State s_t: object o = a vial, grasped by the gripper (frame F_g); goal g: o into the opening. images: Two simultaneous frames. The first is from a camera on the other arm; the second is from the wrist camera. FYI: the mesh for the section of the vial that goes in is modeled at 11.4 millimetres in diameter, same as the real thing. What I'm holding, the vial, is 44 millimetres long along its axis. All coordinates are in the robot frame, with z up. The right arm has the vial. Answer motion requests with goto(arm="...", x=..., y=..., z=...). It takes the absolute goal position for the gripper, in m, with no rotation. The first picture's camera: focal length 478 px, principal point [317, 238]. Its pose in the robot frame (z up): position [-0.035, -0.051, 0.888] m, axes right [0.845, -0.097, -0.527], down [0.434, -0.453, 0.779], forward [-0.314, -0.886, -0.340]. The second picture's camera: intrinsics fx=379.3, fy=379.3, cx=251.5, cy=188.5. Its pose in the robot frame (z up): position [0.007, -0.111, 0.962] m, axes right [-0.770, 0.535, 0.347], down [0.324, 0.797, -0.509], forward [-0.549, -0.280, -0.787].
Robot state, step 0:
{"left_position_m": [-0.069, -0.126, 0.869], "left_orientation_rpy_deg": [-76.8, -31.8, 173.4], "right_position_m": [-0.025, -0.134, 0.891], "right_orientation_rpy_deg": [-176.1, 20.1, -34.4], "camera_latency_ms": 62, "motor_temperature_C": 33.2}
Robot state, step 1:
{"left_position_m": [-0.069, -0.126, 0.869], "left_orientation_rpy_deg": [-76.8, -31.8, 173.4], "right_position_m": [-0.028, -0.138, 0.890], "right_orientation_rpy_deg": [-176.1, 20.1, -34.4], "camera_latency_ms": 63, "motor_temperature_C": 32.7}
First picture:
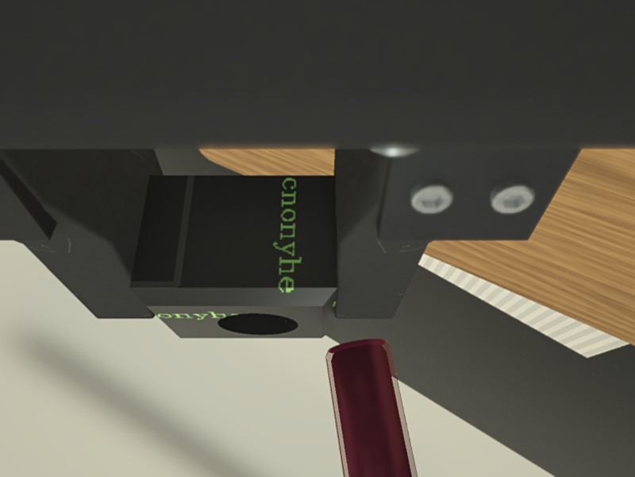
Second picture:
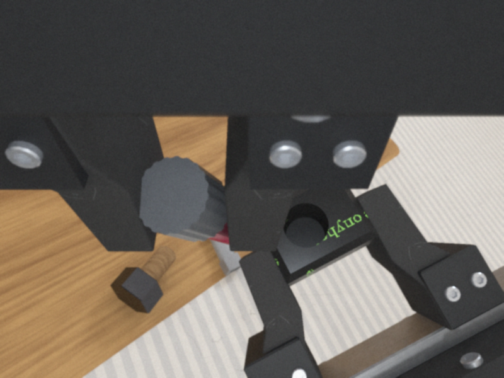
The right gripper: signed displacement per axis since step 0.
[-0.003, -0.004, -0.001]

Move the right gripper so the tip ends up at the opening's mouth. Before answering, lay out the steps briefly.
Now at [-0.028, -0.138, 0.890]
Move by [-0.014, 0.009, 0.007]
x: -0.028 - 0.014 = -0.042
y: -0.138 + 0.009 = -0.129
z: 0.890 + 0.007 = 0.897
So: goto(arm="right", x=-0.042, y=-0.129, z=0.897)

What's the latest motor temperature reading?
32.7 C
